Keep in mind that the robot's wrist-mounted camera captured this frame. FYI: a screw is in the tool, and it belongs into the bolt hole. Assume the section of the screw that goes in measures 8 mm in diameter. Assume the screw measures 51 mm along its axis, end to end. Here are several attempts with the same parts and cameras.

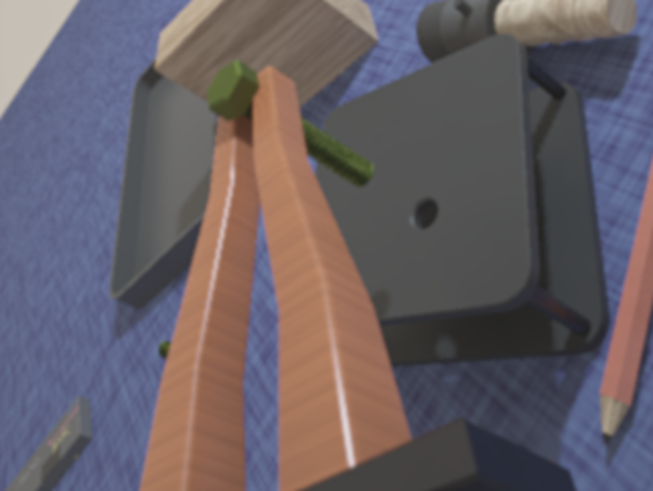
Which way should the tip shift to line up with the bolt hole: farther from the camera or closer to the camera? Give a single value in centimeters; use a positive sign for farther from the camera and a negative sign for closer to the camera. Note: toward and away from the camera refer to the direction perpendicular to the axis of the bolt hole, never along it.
0.00
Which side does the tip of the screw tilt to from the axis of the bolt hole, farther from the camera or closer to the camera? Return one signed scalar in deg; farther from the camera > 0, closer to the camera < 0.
0
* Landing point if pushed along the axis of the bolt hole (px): [424, 213]

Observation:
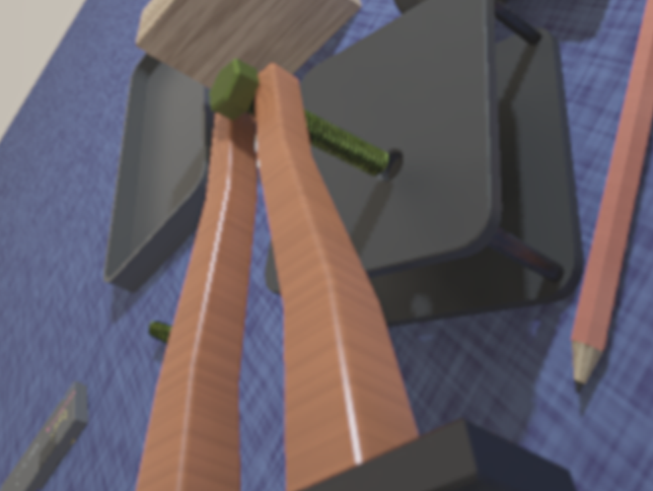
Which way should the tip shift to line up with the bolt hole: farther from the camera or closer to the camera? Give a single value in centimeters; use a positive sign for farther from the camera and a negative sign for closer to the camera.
0.21
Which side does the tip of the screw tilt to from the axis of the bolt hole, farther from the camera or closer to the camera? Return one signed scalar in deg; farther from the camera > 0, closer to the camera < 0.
-2
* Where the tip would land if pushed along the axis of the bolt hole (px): [391, 171]

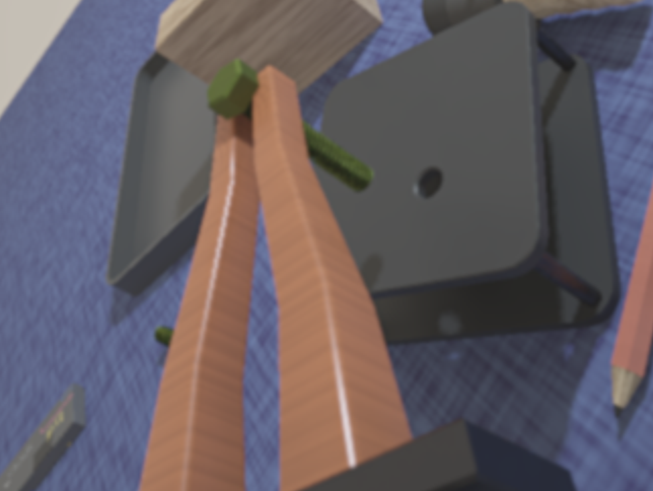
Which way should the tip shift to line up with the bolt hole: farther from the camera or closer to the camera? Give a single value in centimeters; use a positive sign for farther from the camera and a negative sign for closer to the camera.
-0.27
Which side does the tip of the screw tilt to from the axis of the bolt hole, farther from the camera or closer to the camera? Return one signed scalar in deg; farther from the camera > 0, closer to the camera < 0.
-1
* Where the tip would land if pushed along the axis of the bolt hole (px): [404, 207]

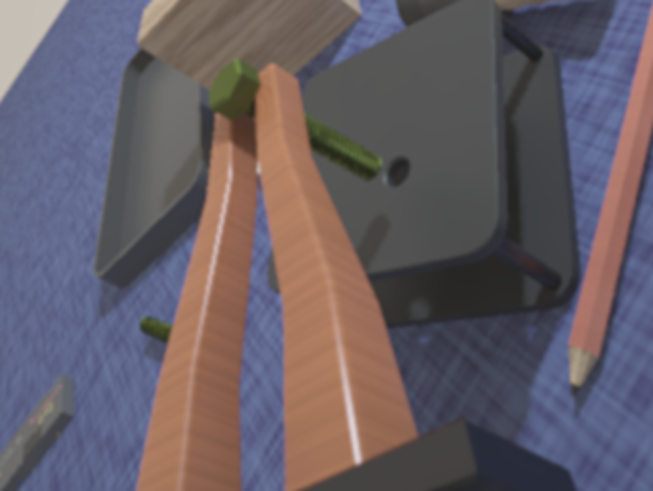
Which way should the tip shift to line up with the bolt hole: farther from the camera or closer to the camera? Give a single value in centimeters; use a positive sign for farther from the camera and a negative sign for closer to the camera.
0.45
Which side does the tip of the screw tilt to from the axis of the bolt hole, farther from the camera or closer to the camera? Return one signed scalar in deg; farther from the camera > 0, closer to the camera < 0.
-1
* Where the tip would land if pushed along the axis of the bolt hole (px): [399, 186]

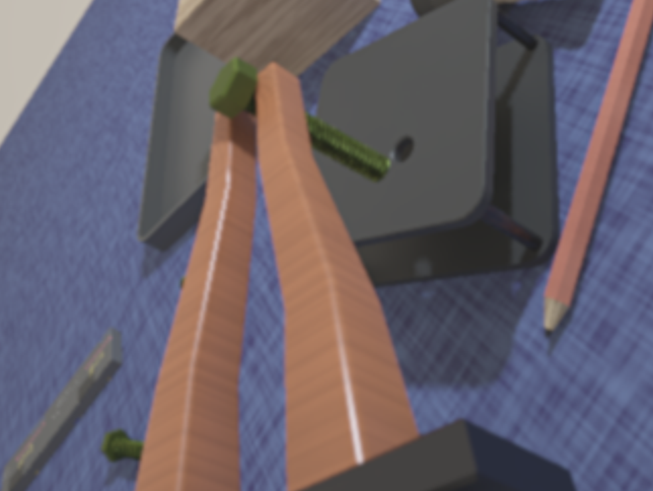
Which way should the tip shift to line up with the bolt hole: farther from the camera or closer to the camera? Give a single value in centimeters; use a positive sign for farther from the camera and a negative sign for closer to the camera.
3.25
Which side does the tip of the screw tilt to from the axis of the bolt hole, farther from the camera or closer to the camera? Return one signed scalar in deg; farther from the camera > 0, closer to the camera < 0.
-6
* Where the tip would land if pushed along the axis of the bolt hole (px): [449, 211]

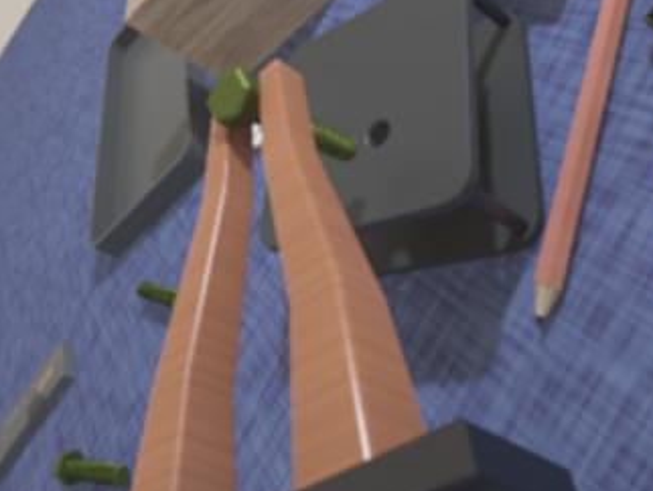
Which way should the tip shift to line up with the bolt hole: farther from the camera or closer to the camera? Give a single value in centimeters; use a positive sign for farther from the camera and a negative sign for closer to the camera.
0.70
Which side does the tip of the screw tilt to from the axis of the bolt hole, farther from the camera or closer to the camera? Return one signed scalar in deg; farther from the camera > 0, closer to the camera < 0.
14
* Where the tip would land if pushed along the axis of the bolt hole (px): [375, 166]

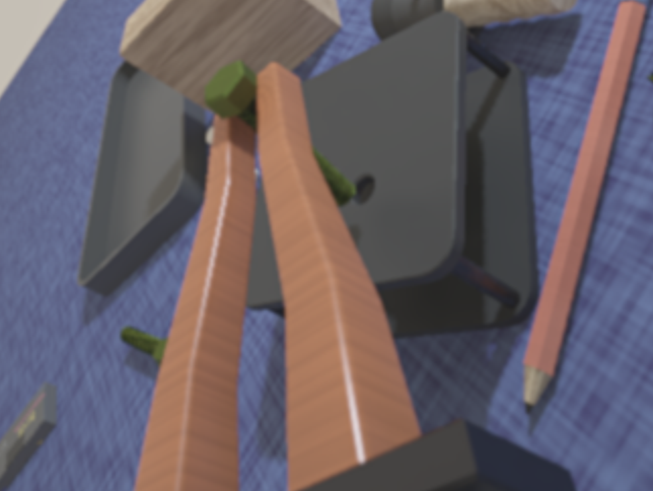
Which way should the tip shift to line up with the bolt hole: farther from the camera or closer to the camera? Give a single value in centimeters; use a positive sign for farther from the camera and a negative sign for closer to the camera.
0.58
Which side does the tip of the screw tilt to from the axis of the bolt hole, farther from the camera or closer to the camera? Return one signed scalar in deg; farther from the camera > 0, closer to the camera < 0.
2
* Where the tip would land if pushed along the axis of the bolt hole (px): [365, 208]

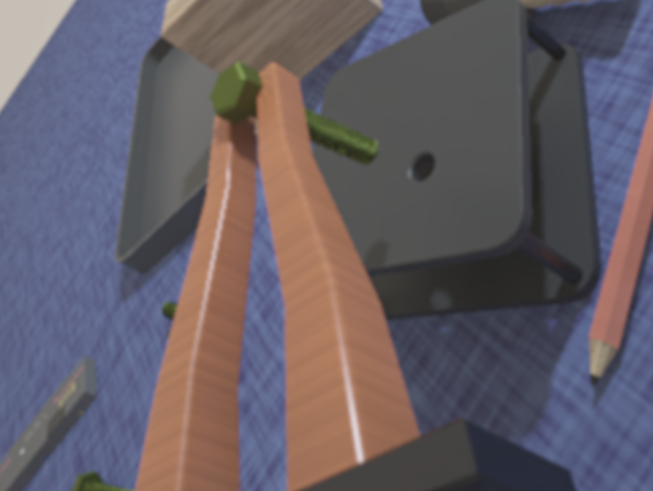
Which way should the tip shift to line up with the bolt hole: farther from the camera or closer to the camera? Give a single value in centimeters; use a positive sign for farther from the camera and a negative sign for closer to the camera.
0.15
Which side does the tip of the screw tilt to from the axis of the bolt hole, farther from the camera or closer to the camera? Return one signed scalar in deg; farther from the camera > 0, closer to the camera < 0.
7
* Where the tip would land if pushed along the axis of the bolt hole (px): [414, 183]
